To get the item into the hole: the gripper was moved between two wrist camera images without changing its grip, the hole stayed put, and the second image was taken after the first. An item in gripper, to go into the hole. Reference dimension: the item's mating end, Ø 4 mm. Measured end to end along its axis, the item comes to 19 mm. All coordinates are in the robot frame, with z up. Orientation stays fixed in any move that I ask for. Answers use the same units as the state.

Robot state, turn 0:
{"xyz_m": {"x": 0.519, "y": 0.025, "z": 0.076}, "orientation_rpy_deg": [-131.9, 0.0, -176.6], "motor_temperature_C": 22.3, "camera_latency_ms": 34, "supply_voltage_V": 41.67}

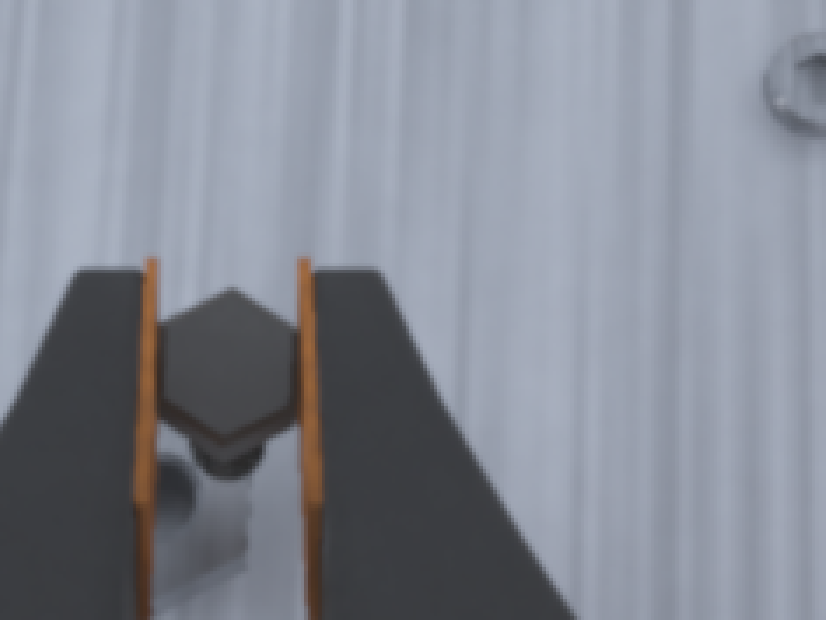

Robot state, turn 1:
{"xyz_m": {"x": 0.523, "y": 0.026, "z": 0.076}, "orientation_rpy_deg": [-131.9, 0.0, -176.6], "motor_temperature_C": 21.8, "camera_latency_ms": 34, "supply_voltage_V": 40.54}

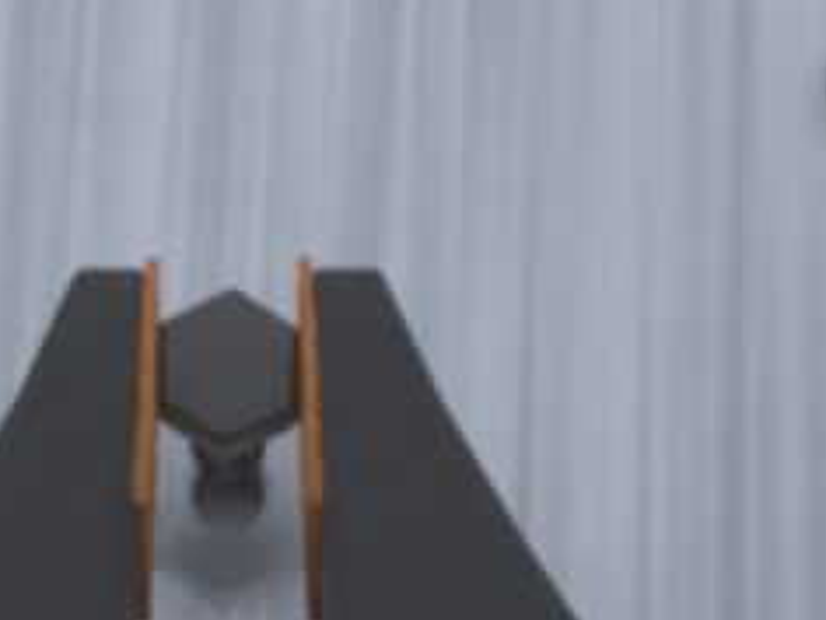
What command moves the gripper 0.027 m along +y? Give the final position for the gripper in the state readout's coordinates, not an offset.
{"x": 0.523, "y": 0.053, "z": 0.076}

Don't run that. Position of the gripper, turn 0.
{"x": 0.519, "y": 0.025, "z": 0.076}

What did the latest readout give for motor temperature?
21.8 C
